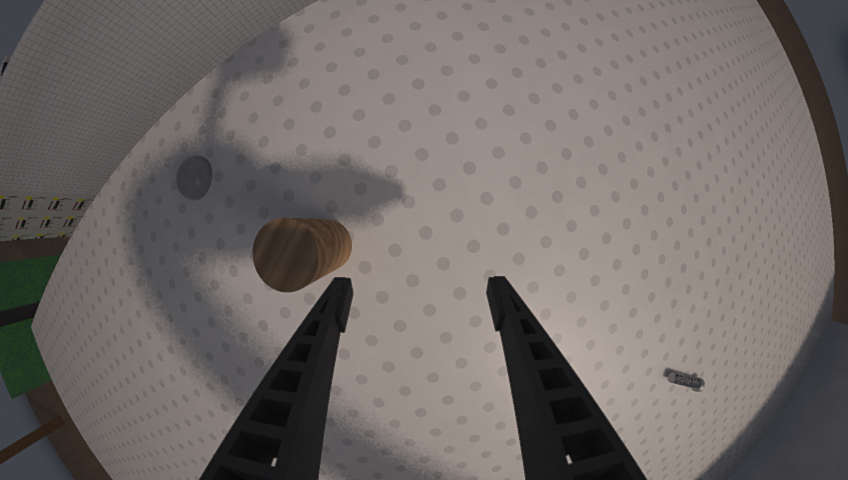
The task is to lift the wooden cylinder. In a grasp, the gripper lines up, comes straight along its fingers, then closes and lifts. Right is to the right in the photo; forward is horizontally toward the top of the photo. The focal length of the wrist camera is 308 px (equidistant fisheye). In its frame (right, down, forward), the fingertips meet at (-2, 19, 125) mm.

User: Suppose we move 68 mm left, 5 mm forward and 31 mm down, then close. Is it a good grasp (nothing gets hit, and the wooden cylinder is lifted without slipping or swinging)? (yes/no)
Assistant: yes

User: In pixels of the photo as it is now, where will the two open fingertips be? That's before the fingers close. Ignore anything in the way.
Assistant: (250, 261) and (343, 263)

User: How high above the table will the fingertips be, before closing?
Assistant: 52 mm
